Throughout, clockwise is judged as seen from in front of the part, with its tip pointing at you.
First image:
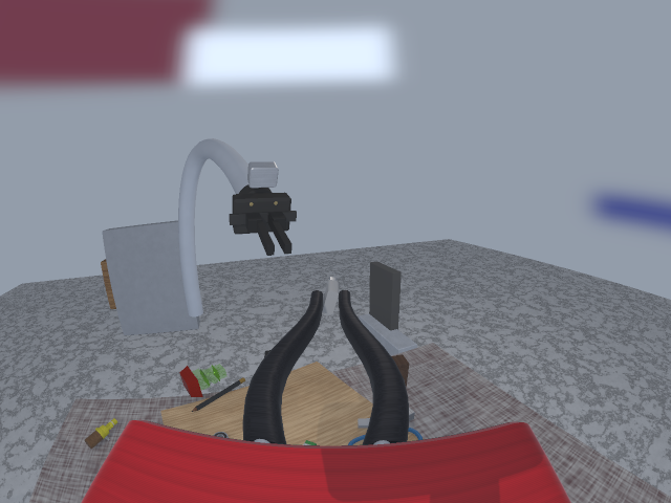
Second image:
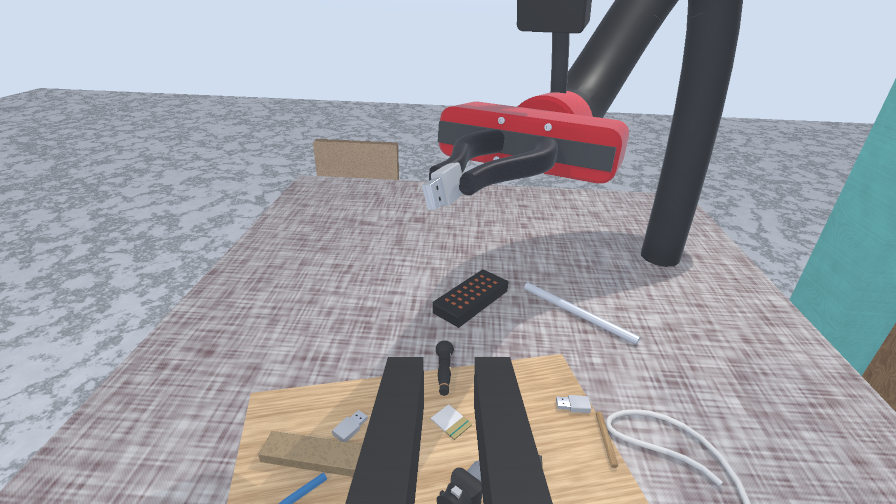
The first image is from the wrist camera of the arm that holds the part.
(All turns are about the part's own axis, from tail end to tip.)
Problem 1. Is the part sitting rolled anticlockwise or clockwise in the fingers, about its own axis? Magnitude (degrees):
16 deg anticlockwise

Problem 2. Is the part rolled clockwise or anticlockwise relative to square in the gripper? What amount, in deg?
16 deg anticlockwise
